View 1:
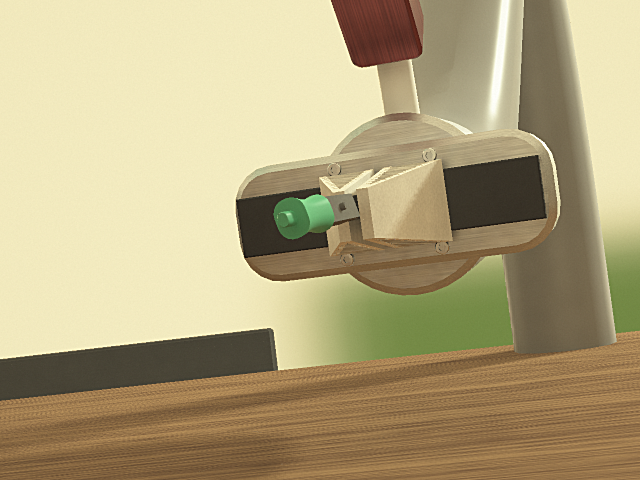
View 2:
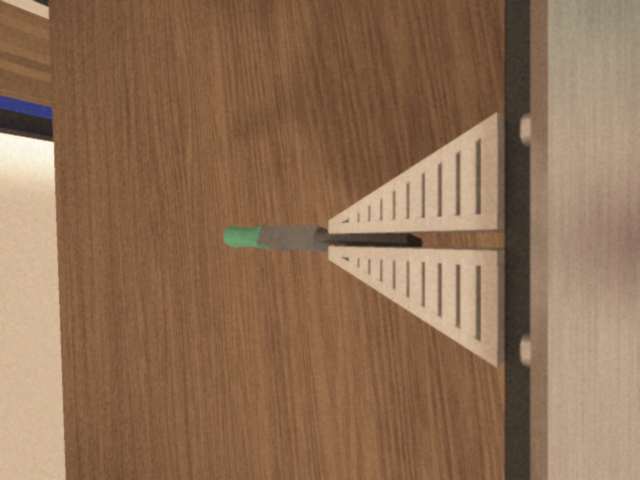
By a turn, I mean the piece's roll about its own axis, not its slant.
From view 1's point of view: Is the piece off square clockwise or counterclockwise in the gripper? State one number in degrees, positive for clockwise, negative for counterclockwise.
-14
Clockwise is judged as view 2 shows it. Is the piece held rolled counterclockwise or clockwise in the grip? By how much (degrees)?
14° clockwise
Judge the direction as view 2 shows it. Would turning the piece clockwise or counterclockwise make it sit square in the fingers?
counterclockwise
